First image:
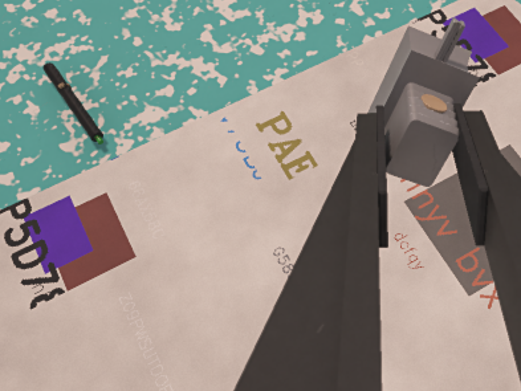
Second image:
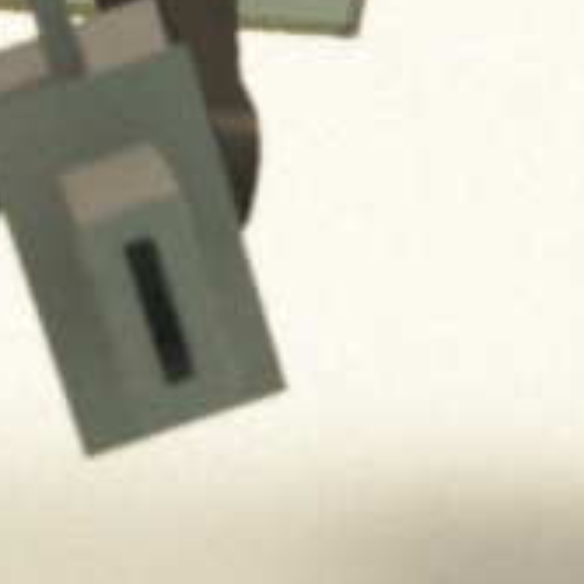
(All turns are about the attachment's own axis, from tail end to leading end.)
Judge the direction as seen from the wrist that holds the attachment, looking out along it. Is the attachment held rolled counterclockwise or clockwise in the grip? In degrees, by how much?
Clockwise, 24°
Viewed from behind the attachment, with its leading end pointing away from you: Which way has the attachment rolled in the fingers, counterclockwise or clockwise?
Clockwise
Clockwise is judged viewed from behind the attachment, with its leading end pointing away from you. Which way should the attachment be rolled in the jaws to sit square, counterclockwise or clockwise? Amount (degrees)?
Counterclockwise, 24°
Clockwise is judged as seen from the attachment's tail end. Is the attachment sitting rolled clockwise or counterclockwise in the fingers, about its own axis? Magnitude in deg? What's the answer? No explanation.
Clockwise, 24°
